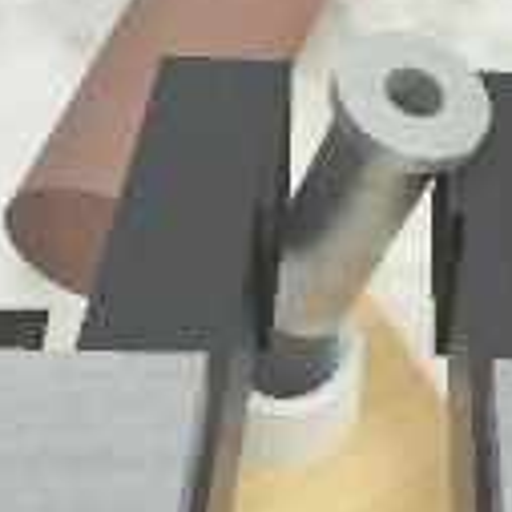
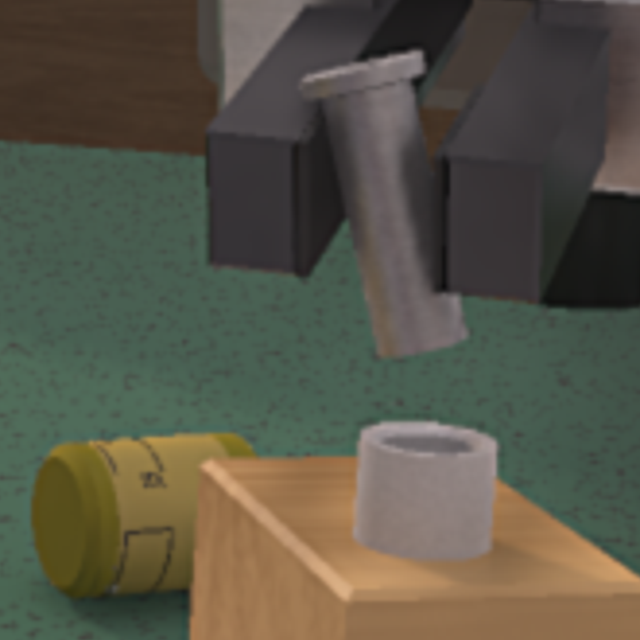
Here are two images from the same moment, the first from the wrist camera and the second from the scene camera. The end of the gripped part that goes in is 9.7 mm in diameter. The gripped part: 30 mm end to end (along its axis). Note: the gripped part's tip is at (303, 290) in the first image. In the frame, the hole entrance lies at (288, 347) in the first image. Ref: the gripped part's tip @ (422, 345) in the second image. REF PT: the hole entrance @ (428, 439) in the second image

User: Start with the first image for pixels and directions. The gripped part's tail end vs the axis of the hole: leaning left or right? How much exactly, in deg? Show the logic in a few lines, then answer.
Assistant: Tip at (303, 290)
30 mm back along its center line: (414, 92)
If it were straight, that would be at (305, 80)
The difference has a component of 110.1 px right
At about 12.74 px/mm, that's 110.1 / 12.74 = 8.6 mm
Its tail end leans asin(8.6 / 30) = 17° that way, so its tip points left
Answer: right, 17°
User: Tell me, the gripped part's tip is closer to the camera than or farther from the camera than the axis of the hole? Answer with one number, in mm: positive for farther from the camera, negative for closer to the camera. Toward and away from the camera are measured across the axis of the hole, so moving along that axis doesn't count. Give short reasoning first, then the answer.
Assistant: The first image: tip at (303, 290), hole at (288, 347)
The second image: tip at (422, 345), hole at (428, 439)
Let g be the gap along the axis, d the offset away from the first image's camera, and s the offset to the right in the first image
s ≈ 1.4 mm
In the first image it looks 5.1 mm out along the axis: 0.5 g + 0.86 d - 0.01 s = 5.1
In the second image it looks 9.8 mm out along the axis: 0.97 g - 0.24 d + 0.03 s = 9.8
Solving: g = 10.1 mm, d = 0.1 mm
Answer: 0.1
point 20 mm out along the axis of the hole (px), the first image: (287, 230)
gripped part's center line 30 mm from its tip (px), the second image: (360, 66)
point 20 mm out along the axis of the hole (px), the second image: (442, 253)
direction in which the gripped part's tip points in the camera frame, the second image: [0.22, 0.97, 0.07]
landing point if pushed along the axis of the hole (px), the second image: (415, 438)
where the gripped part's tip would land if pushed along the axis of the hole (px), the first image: (302, 346)
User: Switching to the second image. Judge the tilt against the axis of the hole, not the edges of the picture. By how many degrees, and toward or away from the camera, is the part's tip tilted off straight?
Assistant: 3 degrees, toward the camera.
